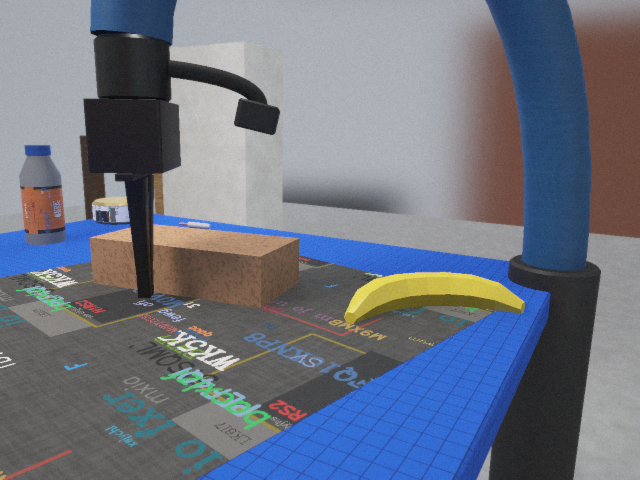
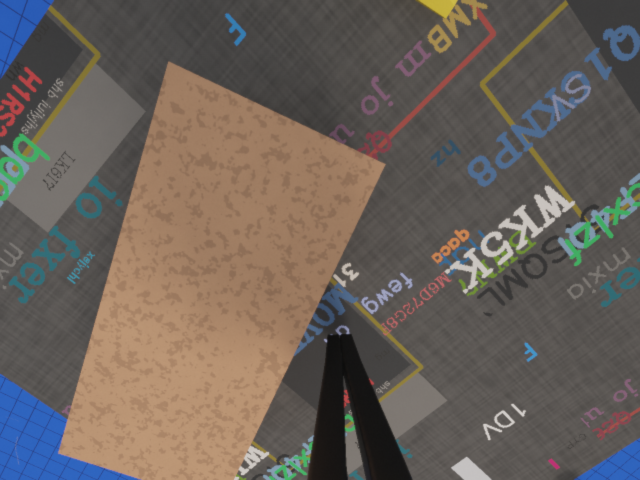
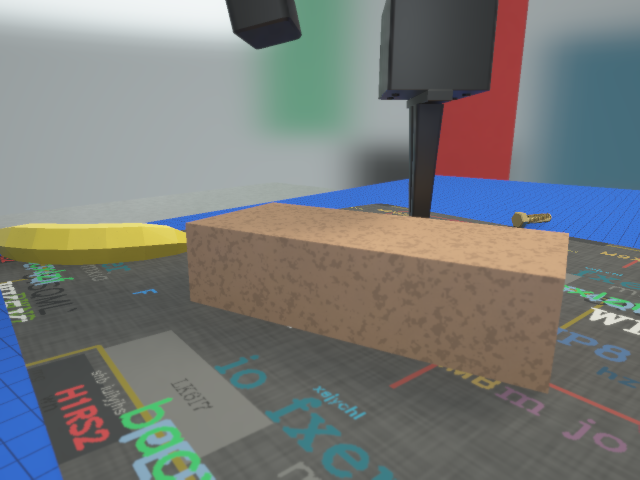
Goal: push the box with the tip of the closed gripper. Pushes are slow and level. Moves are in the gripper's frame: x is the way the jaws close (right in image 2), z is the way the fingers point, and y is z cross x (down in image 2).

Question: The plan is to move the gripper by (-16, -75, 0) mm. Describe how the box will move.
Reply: It slides, and turns counterclockwise by about 15° (seen from above).

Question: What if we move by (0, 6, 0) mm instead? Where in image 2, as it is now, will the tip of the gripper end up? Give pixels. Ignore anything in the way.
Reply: (339, 350)

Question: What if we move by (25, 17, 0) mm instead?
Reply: (380, 365)
